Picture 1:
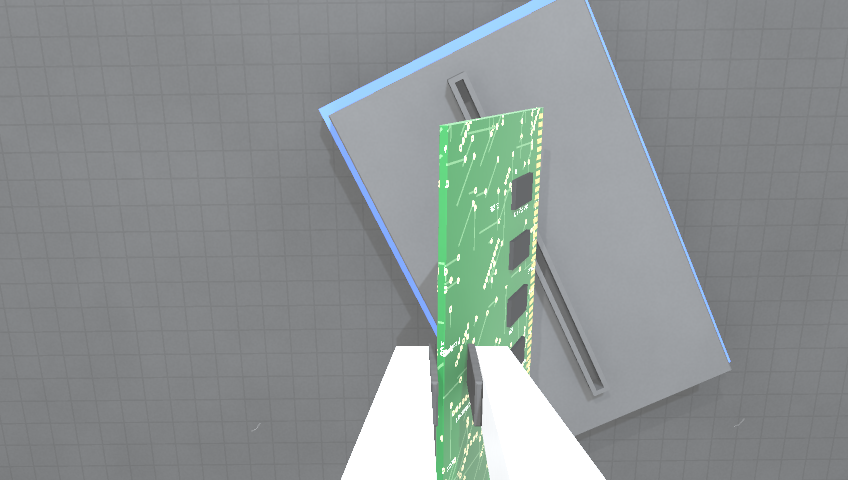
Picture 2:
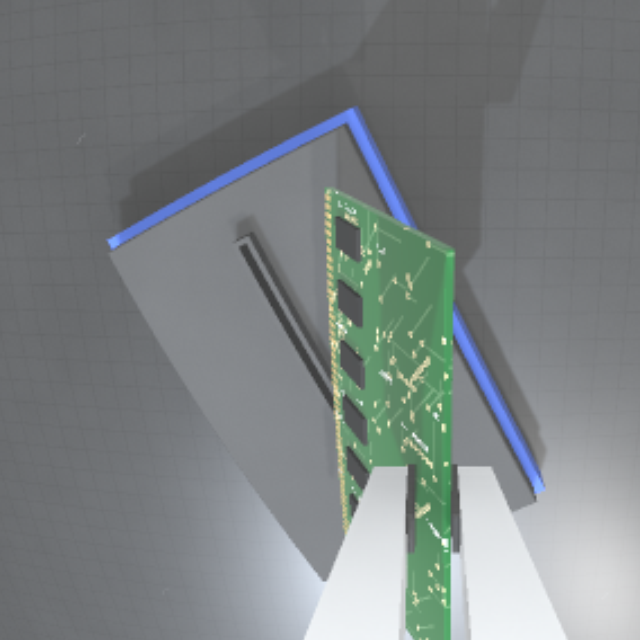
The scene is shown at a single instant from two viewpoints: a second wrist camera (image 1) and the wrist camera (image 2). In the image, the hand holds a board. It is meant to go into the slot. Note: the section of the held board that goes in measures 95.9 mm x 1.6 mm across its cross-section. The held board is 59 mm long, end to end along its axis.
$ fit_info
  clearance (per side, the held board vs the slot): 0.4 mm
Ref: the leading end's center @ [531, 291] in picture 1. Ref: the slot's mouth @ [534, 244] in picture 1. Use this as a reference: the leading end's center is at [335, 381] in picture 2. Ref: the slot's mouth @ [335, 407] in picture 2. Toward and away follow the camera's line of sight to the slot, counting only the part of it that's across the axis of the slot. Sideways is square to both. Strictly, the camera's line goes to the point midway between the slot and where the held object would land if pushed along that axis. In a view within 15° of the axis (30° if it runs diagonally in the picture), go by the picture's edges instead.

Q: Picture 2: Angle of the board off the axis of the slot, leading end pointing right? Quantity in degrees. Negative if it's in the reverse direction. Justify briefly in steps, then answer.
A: Leading end at [335, 381]
50 mm back along its center line: [425, 487]
If it were straight, that would be at [302, 500]
The difference has a component of 116.9 px right
At about 5.44 px/mm, that's 116.9 / 5.44 = 21.5 mm
Its rear end leans asin(21.5 / 50) = 25° that way, so its leading end points left
Answer: -25
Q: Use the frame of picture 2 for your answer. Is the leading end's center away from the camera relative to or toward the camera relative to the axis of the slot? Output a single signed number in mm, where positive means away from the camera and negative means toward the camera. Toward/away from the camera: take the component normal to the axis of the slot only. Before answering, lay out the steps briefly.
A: Picture 2: leading end at [335, 381], slot at [335, 407]
Picture 1: leading end at [531, 291], slot at [534, 244]
Let g be the gap along the axis, d the offset away from picture 2's camera, and s the offset to the right in picture 2
s ≈ -1.7 mm
In picture 2 it looks -6.1 mm out along the axis: 0.49 g + 0.87 d + 0.01 s = -6.1
In picture 1 it looks 9.8 mm out along the axis: 0.33 g - 0.58 d - 0.75 s = 9.8
Solving: g = 6.8 mm, d = -10.8 mm
Answer: -10.8
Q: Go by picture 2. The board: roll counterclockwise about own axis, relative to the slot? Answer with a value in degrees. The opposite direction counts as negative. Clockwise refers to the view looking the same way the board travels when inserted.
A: -26
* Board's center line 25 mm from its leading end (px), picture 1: [500, 324]
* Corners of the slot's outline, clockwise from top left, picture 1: [457, 89], [466, 85], [601, 382], [594, 385]
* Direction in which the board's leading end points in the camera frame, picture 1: [0.45, -0.22, 0.87]
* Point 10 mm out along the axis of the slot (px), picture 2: [330, 426]
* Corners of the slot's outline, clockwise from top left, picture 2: [241, 253], [249, 249], [420, 533], [412, 535]
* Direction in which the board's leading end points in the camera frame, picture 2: [-0.51, -0.26, 0.82]
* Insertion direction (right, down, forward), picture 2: [-0.08, -0.28, 0.96]
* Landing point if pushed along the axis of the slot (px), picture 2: [339, 369]
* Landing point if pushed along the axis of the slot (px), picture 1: [526, 282]
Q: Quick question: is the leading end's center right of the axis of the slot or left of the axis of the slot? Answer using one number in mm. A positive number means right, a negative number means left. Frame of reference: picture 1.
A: -7.0
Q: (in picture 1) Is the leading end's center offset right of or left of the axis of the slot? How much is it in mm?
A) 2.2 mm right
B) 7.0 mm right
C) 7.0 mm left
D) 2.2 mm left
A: C
